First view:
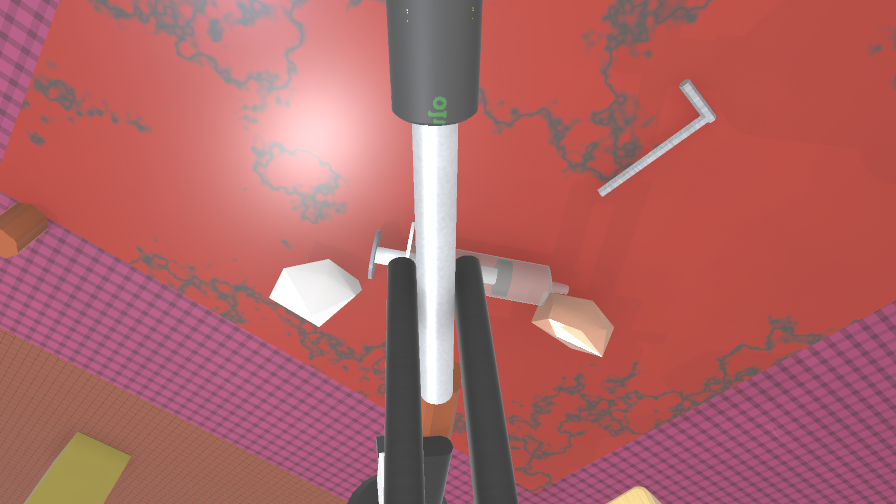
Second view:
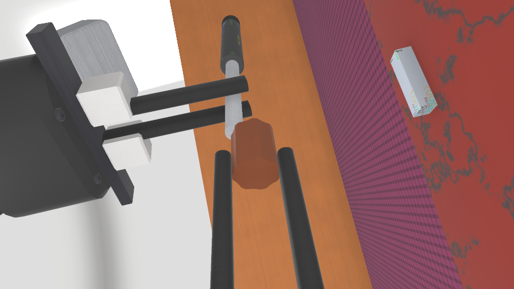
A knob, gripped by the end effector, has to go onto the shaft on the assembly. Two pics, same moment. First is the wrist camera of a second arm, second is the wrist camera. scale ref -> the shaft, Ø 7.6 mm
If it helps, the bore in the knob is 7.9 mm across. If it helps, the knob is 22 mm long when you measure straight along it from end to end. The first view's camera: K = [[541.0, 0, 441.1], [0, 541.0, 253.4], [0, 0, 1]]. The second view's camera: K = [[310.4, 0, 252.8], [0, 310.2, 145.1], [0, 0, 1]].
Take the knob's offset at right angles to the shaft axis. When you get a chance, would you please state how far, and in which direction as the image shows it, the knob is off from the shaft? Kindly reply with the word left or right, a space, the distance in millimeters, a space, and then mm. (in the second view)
right 7.2 mm

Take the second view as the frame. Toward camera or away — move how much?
0.8 mm toward the camera.

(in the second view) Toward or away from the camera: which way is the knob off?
Away from the camera

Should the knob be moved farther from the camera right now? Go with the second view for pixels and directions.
No

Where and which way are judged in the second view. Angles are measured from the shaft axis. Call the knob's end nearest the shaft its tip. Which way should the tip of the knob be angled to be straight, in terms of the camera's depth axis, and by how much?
Away from the camera, 6.7°

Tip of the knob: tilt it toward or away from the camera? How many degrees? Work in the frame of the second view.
Away, 6.7°

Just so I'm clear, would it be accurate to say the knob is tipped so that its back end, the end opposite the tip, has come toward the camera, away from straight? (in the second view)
No
